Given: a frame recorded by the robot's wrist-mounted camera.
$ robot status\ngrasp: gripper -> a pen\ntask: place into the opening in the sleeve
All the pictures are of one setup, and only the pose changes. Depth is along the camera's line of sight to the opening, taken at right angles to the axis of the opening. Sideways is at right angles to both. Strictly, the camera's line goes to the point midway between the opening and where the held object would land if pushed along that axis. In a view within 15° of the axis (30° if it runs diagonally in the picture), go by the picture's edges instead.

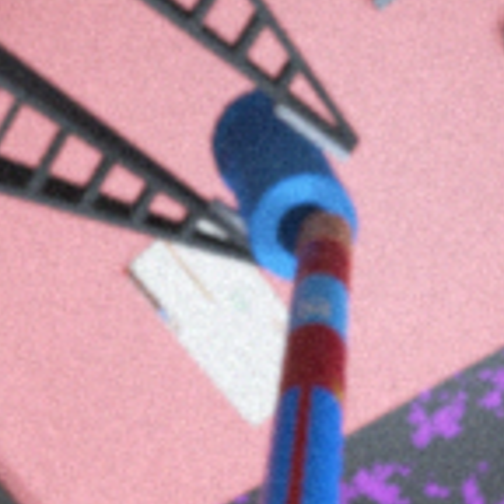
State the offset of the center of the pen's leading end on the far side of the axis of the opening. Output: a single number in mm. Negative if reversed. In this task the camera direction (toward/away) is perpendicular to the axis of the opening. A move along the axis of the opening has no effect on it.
2.5
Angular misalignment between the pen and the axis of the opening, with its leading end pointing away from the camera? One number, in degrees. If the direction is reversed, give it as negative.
6

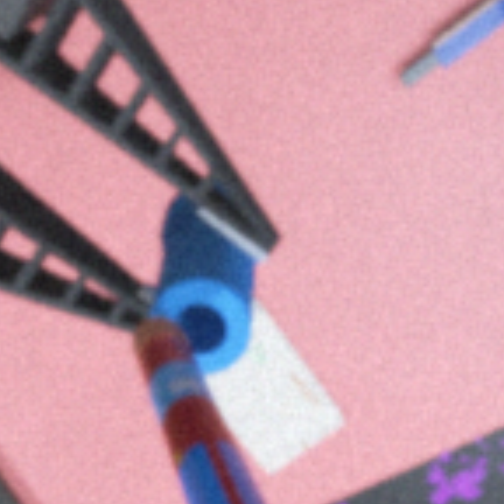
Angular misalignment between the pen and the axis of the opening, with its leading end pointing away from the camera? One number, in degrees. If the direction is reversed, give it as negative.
12

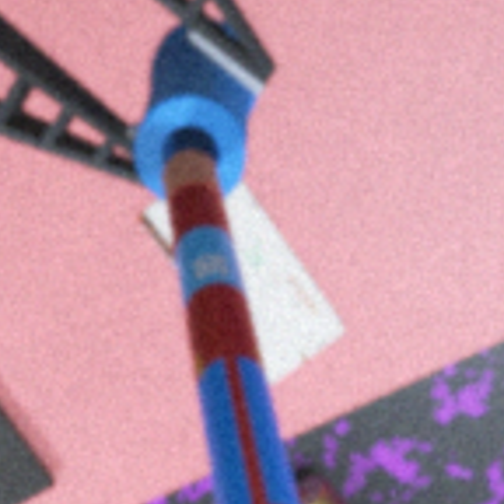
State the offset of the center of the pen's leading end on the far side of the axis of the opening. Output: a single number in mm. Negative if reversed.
1.3
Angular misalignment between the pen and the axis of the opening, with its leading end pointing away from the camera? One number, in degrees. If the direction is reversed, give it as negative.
-3

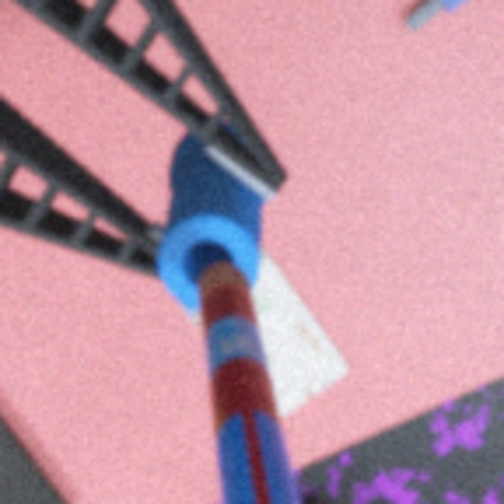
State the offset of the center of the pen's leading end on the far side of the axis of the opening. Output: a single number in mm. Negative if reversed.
-2.5
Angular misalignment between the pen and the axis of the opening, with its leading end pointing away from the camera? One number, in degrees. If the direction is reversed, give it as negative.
8

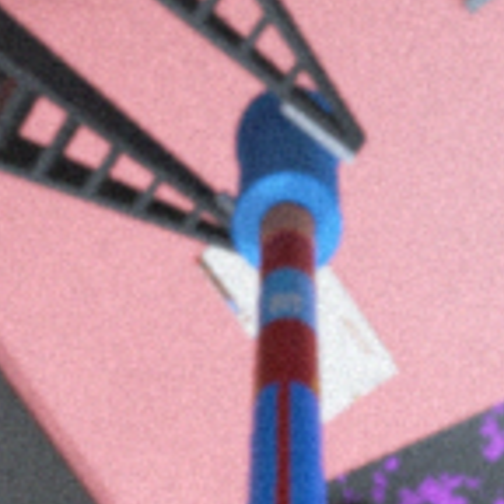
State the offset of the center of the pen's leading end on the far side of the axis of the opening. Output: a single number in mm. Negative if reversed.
0.0
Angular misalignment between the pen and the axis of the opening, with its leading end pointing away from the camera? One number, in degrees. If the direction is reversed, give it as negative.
0

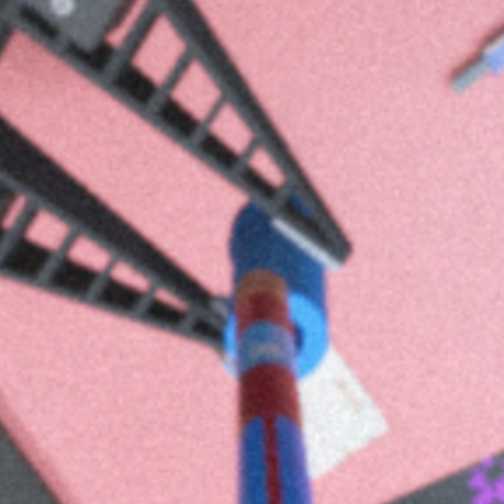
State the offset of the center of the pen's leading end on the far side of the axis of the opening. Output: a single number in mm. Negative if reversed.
-10.1
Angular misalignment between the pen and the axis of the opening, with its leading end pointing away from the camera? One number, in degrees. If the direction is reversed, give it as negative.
6

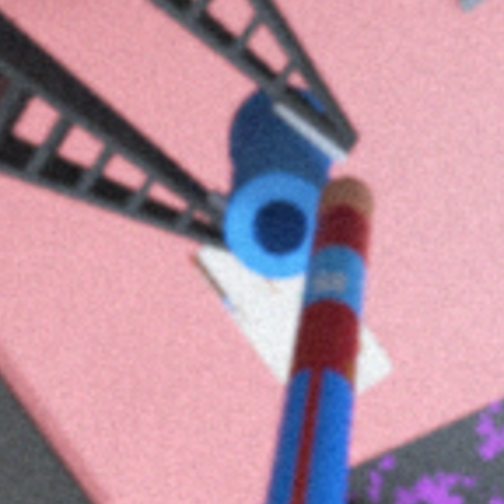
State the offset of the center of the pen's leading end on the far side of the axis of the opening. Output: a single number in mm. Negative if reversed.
-5.0
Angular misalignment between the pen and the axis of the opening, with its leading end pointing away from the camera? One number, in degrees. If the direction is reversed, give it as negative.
-2

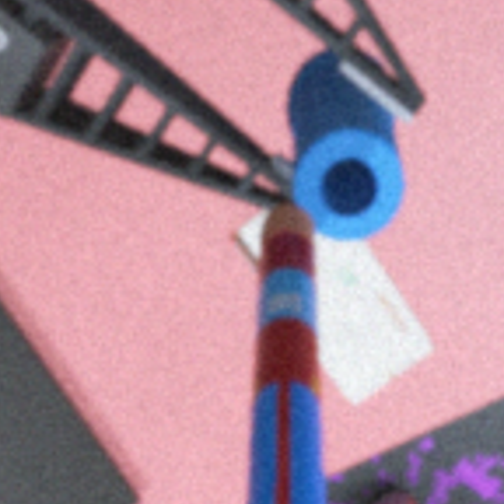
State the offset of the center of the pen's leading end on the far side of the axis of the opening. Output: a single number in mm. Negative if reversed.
6.5
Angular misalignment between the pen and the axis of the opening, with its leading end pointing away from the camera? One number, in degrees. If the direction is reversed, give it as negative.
0
